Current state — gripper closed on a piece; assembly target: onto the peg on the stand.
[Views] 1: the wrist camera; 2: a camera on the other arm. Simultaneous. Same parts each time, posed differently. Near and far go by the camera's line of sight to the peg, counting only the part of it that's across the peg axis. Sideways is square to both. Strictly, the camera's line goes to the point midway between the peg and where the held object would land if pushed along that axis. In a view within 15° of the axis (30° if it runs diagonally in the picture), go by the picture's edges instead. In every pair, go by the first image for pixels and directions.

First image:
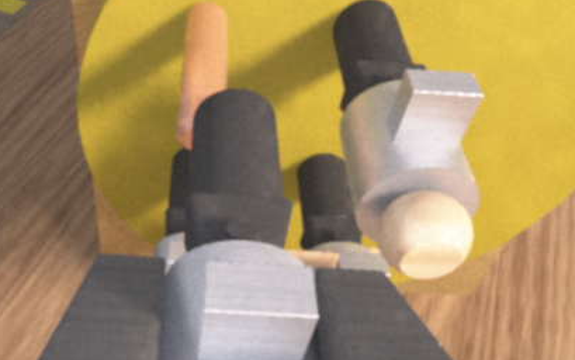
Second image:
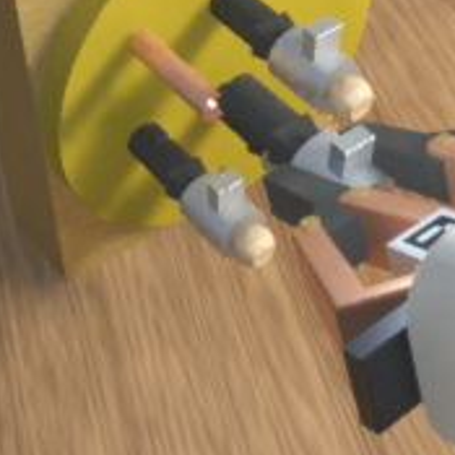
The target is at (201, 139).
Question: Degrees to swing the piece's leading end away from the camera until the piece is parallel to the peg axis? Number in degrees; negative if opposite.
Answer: 0
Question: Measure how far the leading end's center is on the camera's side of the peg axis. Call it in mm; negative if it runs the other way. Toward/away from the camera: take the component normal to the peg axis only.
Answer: +6
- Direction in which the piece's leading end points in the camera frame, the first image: [0.04, -0.76, 0.65]

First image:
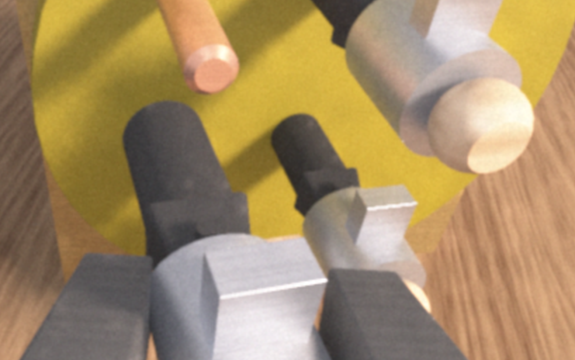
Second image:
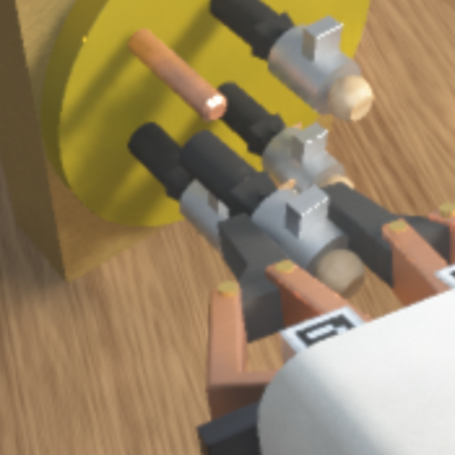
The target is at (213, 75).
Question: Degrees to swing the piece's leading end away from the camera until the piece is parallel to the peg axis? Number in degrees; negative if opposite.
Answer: +1
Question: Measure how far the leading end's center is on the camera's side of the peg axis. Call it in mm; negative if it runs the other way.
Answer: -7
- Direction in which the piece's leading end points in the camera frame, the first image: [-0.23, -0.69, 0.69]

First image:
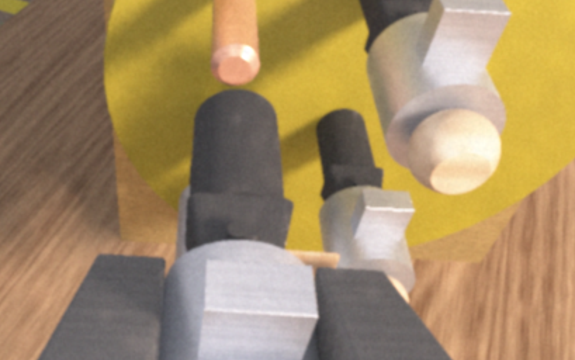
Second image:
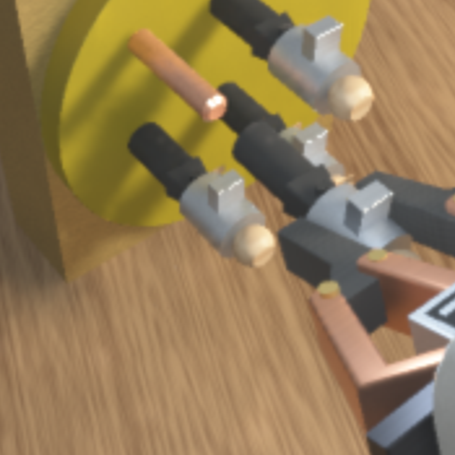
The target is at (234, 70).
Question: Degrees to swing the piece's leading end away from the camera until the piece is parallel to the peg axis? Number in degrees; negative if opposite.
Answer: 0
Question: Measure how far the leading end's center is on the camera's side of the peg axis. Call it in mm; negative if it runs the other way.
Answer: 0
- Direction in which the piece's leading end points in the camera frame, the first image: [0.05, -0.75, 0.66]

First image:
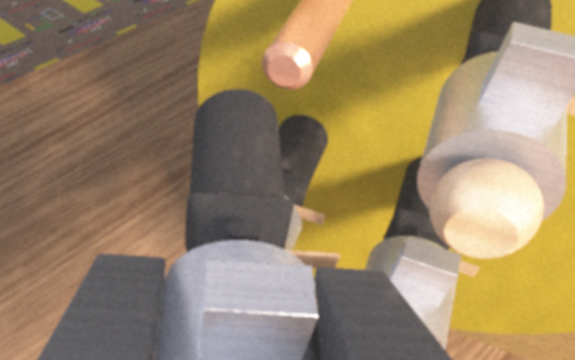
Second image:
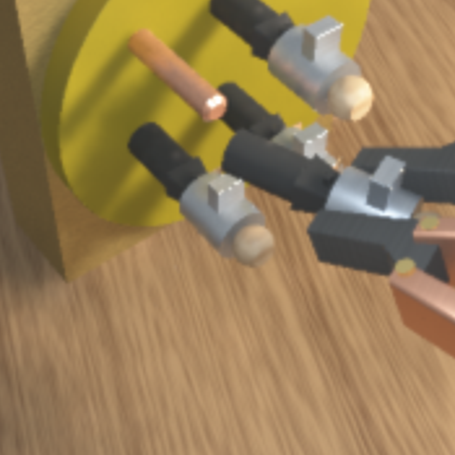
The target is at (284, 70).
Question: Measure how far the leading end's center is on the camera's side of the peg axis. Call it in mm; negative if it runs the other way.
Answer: -5
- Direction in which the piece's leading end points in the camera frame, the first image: [0.05, -0.75, 0.66]

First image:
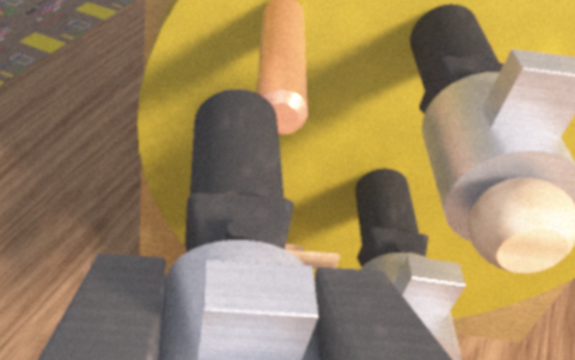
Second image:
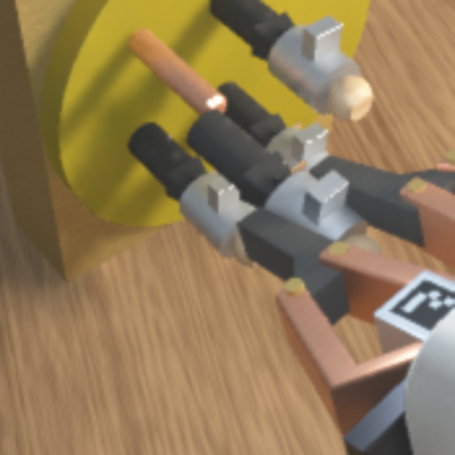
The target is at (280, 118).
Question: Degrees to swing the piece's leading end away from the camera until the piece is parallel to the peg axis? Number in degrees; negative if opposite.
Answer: +5
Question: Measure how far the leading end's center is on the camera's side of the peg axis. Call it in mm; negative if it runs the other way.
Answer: +1
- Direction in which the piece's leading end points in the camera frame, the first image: [0.05, -0.75, 0.66]
